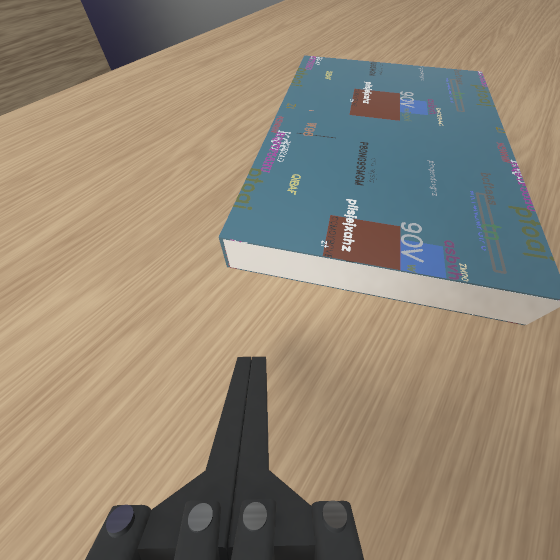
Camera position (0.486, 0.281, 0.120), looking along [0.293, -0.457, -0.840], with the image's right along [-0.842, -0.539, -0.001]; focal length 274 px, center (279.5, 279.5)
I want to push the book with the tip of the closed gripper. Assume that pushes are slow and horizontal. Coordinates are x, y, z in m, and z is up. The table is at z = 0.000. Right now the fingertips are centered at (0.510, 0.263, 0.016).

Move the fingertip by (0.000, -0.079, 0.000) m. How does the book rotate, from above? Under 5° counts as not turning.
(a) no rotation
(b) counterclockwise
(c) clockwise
a

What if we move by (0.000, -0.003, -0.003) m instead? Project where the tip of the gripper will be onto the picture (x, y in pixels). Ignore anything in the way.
(257, 363)

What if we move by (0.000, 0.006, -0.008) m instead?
(244, 386)

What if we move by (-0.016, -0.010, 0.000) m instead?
(301, 369)
